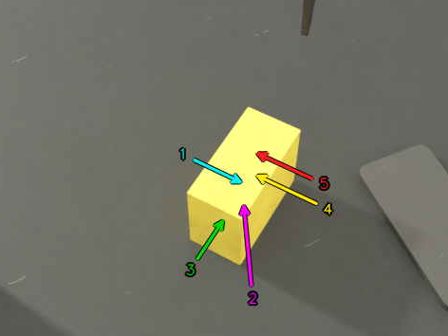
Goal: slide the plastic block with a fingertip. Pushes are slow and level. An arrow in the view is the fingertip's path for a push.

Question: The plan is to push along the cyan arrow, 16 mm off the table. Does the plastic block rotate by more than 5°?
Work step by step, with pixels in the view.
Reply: The push goes from [194, 160] to [240, 181].
In the view, it goes mostly right.
The center of mass is at [244, 186]. Projected to the push's height, it's at [243, 198].
The push's line passes above the center of mass.
Pushing right, above the center of mass, turns it clockwise.
Answer: Yes
